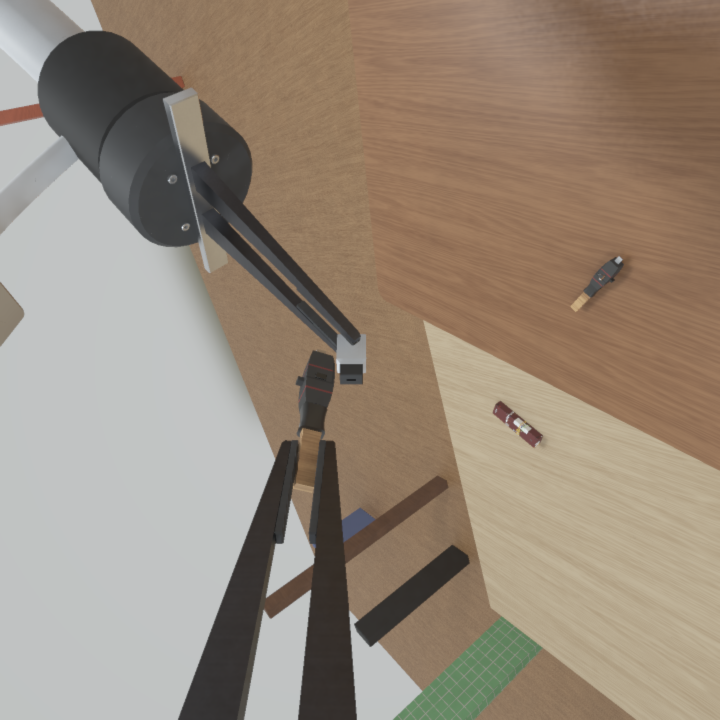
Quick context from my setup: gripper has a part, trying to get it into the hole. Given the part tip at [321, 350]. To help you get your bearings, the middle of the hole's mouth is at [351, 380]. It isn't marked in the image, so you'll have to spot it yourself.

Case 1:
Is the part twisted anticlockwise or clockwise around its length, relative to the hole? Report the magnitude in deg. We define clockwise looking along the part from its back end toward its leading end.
Can't tell exactly from this view: somewhere between 49° clockwise and 1° anticlockwise. I'd look again from closer, or from another side.
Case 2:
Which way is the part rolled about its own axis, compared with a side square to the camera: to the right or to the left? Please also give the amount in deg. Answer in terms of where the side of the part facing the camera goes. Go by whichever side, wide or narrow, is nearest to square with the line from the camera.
Can't tell exactly from this view: probably between 5° right and 55° right. A closer look or another angle would help.
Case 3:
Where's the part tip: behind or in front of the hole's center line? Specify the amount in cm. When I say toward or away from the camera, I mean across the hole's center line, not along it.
2.15 cm in front
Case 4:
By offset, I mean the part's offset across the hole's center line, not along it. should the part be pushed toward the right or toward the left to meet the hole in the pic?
toward the right
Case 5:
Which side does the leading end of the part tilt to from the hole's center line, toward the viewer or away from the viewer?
Away
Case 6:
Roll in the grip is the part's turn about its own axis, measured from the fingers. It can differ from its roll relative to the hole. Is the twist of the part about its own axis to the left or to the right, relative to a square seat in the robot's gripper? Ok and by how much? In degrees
Unclear from this view: probably between 8° left and 42° right. A closer look or another angle would help.
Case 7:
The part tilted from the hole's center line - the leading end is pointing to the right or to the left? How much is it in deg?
2° right
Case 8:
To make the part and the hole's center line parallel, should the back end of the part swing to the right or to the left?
Right
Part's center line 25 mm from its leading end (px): [315, 396]
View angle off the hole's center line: 56°
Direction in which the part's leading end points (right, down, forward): [0.04, -0.71, 0.70]
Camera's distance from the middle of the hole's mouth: 22.9 cm
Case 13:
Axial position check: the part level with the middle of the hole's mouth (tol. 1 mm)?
Yes
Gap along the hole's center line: 0.04 cm
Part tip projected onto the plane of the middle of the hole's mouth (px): [321, 350]
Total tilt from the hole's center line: 9°
